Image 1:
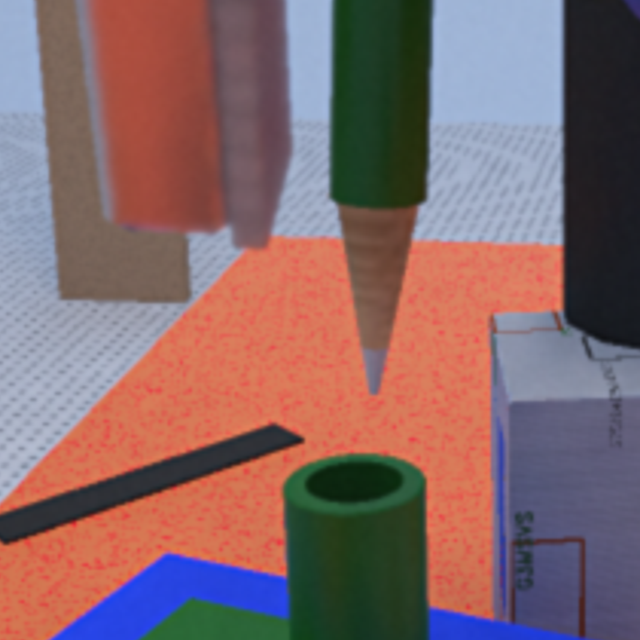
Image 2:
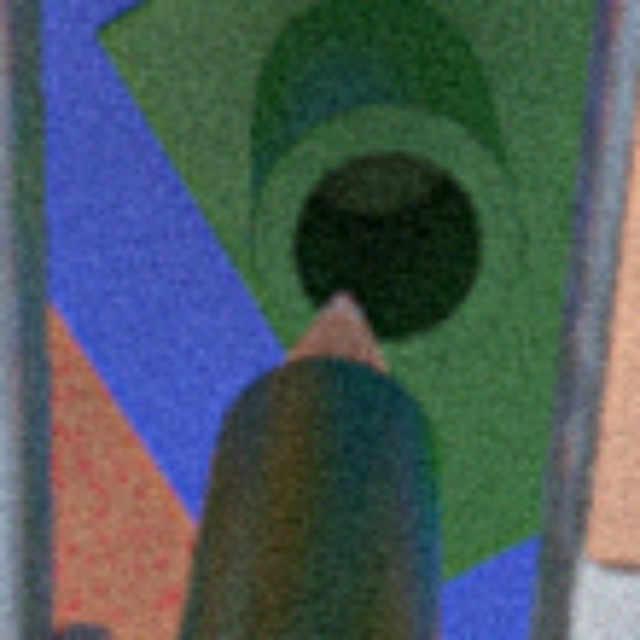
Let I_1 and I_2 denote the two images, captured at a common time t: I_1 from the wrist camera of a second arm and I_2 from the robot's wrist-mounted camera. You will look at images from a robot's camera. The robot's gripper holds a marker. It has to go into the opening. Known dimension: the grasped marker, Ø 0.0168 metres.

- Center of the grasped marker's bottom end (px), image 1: (373, 393)
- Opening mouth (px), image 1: (354, 481)
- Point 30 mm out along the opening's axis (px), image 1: (348, 318)
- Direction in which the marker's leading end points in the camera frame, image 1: [-0.05, 0.97, 0.23]
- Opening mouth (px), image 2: (387, 248)
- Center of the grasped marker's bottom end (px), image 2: (343, 305)
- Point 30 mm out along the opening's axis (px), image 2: (402, 370)
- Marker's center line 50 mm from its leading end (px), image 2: (318, 554)
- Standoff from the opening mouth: 0.0154 m
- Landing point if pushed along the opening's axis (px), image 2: (338, 246)
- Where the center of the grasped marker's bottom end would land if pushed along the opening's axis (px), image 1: (376, 475)
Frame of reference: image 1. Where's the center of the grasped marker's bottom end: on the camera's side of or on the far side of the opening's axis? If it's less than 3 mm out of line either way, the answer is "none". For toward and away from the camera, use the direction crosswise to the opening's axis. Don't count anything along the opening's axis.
none
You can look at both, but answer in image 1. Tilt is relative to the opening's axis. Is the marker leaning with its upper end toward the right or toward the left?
Its upper end is leaning toward the right.
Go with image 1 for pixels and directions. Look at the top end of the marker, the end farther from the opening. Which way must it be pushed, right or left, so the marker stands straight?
Left
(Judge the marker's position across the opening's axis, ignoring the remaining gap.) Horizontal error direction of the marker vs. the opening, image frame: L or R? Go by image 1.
R
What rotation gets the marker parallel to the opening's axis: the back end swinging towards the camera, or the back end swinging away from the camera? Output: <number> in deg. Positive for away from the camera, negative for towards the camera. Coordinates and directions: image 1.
-1
